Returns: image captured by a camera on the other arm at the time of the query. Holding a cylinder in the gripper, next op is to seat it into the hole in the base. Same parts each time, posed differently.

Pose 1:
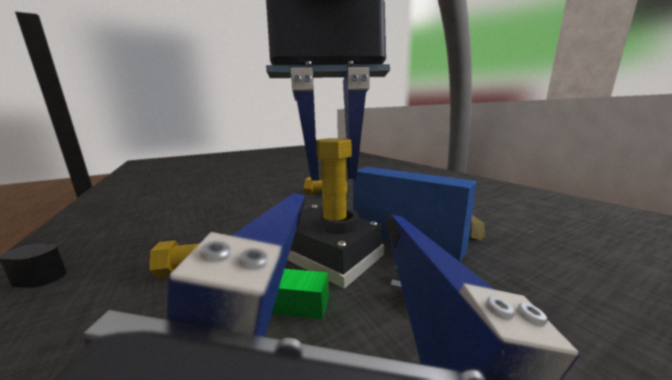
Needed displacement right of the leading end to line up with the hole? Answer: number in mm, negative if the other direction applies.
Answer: 4

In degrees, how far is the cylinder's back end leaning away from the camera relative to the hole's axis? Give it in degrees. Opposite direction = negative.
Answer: 0
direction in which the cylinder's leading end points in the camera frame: [0.02, 0.96, 0.29]

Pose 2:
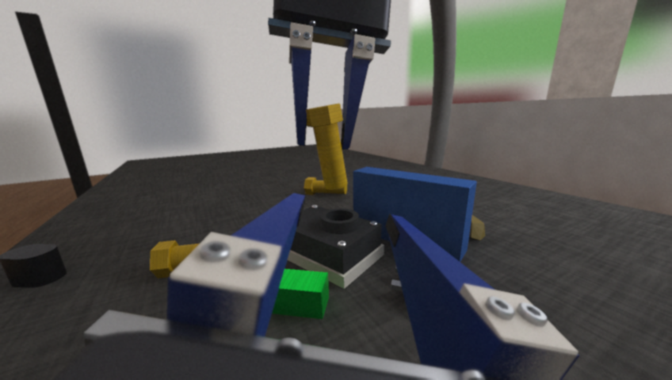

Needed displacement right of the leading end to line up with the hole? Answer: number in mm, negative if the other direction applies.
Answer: 3

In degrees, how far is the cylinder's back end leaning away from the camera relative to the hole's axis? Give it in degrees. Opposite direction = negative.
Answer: -3
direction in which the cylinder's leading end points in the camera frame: [0.17, 0.93, 0.33]

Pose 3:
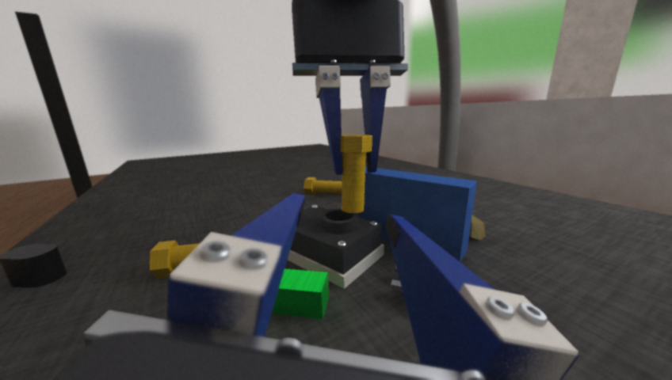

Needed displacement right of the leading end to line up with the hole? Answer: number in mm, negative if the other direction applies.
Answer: -13

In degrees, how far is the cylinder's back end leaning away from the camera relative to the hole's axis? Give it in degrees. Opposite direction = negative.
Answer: 2
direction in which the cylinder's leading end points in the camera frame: [0.00, 0.97, 0.26]

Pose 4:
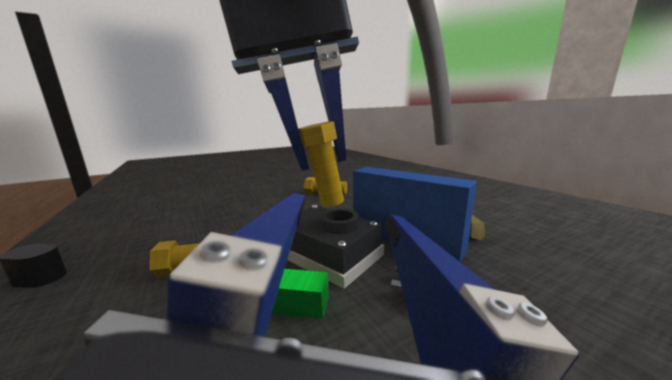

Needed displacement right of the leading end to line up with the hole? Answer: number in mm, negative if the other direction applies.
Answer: 6

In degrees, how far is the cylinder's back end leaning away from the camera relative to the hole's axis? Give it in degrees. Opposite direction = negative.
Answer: -2
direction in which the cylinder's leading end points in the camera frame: [0.20, 0.93, 0.32]

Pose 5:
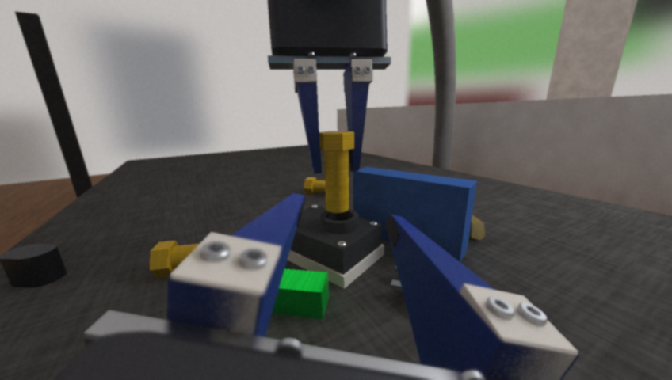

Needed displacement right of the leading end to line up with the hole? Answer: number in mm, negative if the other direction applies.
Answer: 2

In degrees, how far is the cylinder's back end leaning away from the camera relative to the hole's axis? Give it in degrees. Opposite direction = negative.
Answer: 0
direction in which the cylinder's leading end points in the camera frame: [0.02, 0.96, 0.29]

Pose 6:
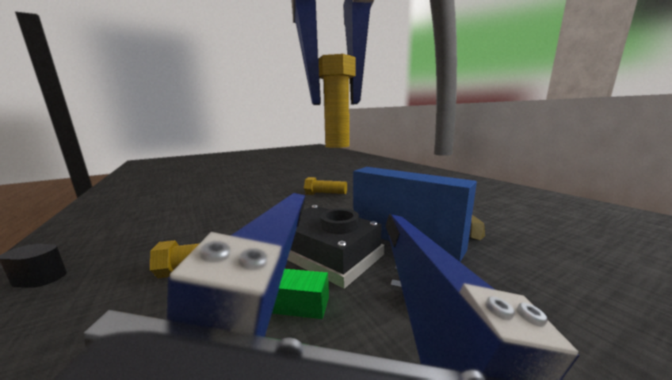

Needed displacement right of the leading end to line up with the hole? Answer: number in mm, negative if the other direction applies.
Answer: 1

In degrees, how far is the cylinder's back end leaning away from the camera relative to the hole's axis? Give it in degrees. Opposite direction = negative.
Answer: 1
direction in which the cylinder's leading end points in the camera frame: [0.02, 0.96, 0.26]

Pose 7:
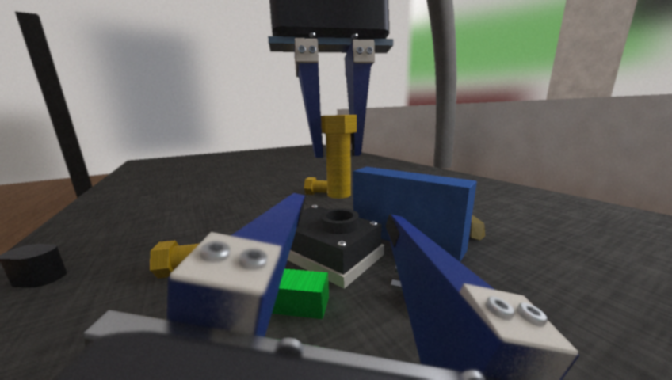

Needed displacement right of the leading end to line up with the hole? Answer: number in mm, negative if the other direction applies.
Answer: 0

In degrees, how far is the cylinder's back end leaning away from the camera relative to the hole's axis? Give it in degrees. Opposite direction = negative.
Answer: 0
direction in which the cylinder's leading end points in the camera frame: [0.02, 0.96, 0.29]

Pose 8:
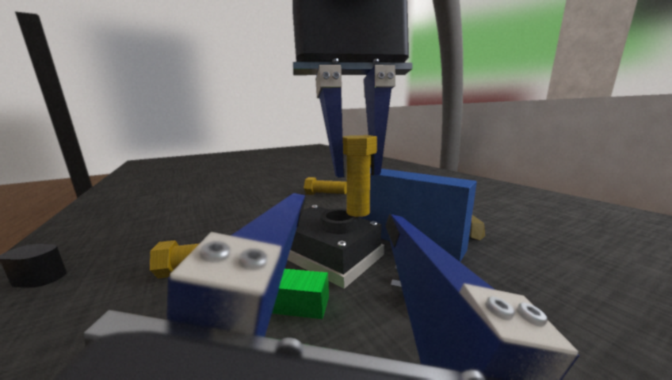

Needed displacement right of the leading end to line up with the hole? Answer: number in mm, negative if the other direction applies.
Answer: -17

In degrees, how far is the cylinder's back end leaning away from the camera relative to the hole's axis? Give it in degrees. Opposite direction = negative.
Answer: 0
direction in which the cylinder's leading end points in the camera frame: [0.02, 0.96, 0.29]
